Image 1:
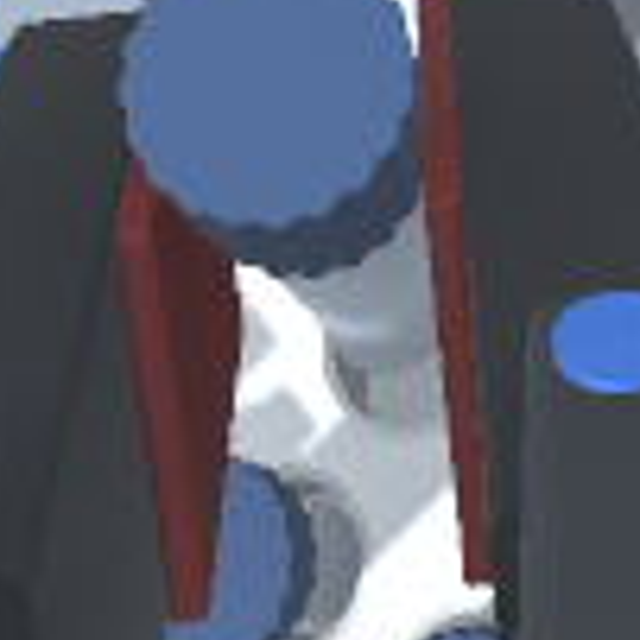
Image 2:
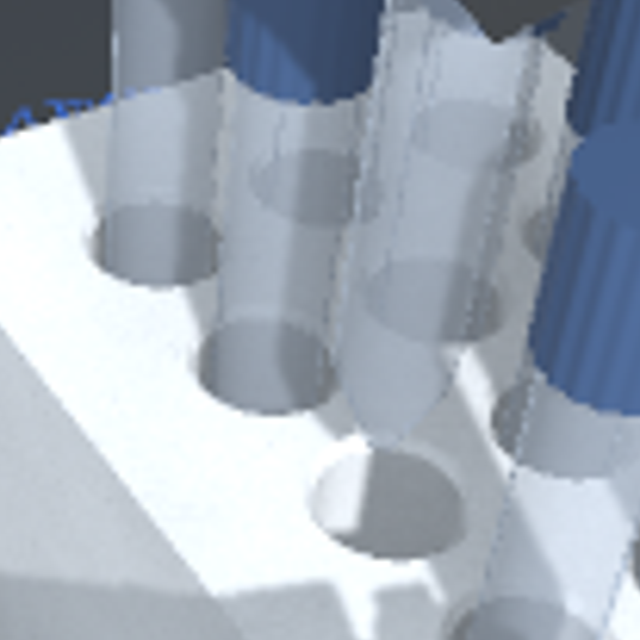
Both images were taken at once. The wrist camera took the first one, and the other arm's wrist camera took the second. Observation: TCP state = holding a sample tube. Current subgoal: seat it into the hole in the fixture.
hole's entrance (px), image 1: (406, 346)
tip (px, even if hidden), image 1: (395, 319)
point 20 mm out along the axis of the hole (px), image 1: (390, 317)
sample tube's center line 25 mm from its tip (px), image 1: (372, 274)
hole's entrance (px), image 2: (390, 495)
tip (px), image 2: (380, 441)
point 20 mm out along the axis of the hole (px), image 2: (425, 312)
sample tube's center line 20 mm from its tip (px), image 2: (415, 247)
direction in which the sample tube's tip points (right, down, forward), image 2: [-0.07, 0.71, 0.70]
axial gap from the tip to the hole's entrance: 6 mm
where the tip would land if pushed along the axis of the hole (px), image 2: (371, 492)
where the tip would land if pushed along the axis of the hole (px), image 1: (400, 327)
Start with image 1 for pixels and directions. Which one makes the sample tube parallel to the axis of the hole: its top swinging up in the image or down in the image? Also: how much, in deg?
0.0°
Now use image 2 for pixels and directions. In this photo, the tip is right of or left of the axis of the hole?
left
